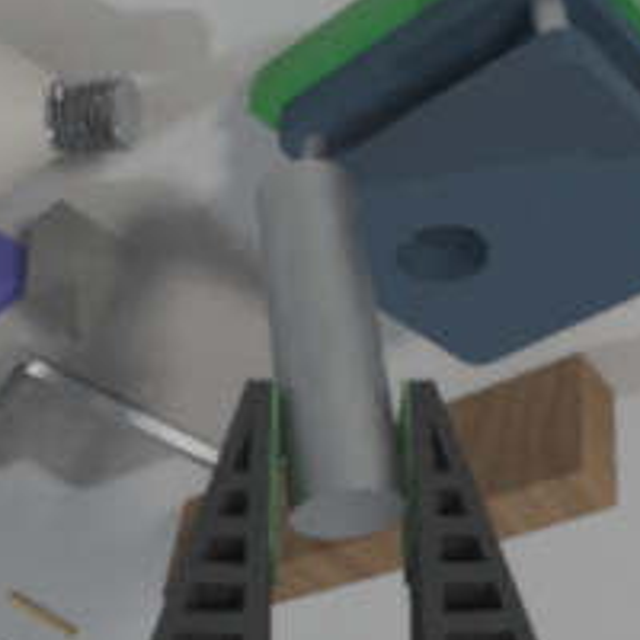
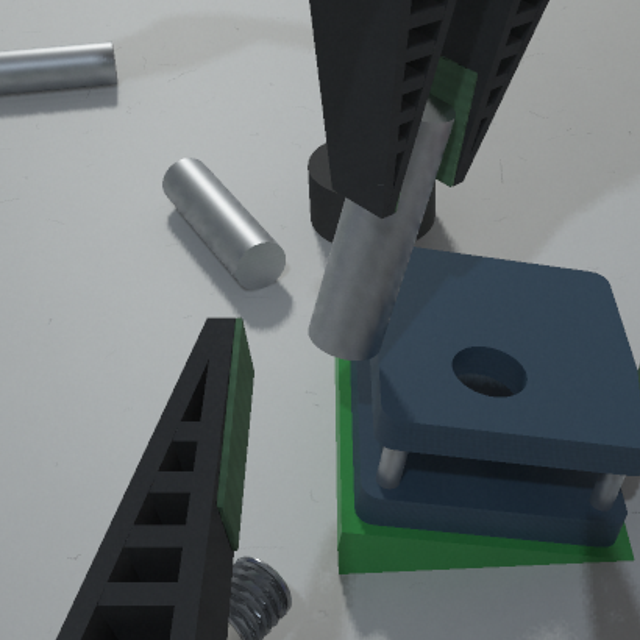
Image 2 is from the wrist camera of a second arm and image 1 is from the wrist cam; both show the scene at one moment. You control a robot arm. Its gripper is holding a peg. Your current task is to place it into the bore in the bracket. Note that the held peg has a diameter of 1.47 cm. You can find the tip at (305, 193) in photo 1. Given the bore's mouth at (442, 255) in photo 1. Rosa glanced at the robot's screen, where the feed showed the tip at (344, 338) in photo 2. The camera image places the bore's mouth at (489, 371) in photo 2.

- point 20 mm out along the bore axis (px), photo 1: (450, 358)
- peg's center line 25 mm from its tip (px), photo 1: (325, 335)
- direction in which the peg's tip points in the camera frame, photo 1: [-0.11, -0.84, 0.53]
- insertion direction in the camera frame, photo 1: [0.00, -0.85, 0.53]
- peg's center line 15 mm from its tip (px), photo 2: (363, 274)
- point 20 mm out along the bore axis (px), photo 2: (514, 293)
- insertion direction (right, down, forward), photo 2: [-0.21, 0.80, 0.57]
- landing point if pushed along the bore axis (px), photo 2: (340, 357)
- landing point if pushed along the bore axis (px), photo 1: (306, 168)
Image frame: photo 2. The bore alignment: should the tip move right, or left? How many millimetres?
29.7 mm right
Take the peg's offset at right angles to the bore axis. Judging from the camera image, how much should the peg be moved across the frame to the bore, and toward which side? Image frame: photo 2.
29.7 mm toward the right
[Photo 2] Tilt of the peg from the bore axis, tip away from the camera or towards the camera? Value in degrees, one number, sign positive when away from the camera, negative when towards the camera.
-5
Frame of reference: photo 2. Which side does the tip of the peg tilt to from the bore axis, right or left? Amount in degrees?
3 degrees left
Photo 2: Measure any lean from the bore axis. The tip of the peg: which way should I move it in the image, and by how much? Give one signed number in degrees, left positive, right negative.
-3°
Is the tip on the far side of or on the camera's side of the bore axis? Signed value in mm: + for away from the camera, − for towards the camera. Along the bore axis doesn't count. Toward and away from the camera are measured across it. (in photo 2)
-8.4
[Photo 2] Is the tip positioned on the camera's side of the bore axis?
yes
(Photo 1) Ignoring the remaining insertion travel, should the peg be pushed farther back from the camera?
Yes.
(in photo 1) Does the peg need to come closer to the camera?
No.
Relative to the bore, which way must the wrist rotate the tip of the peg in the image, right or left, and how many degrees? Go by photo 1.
Right, 6 degrees
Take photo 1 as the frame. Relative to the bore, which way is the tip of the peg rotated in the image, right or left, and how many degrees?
Left, 6 degrees
